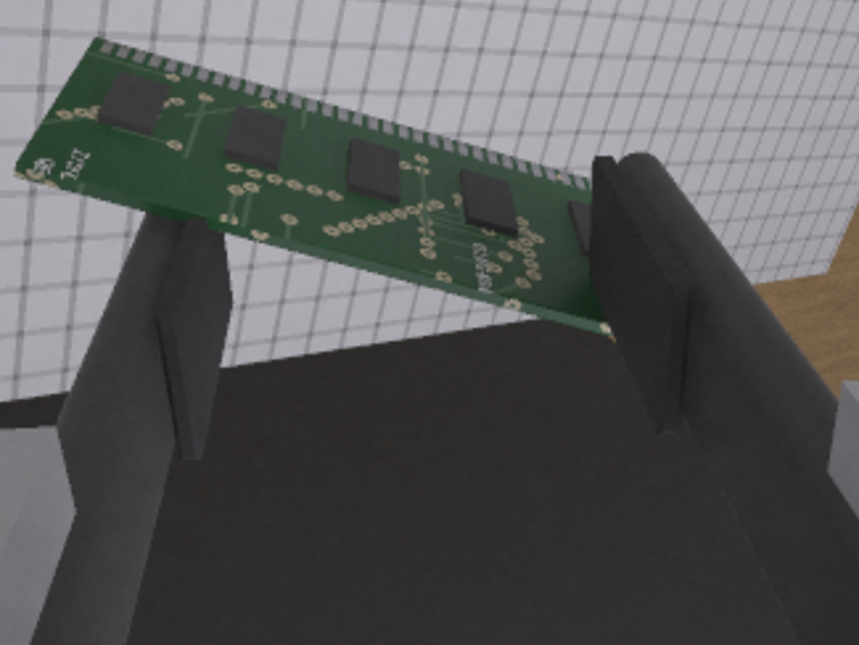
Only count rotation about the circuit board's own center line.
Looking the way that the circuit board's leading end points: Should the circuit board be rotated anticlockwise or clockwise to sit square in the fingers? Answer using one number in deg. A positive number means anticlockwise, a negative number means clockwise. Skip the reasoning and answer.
20.7
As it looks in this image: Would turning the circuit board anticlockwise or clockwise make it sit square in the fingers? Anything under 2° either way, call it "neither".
anticlockwise
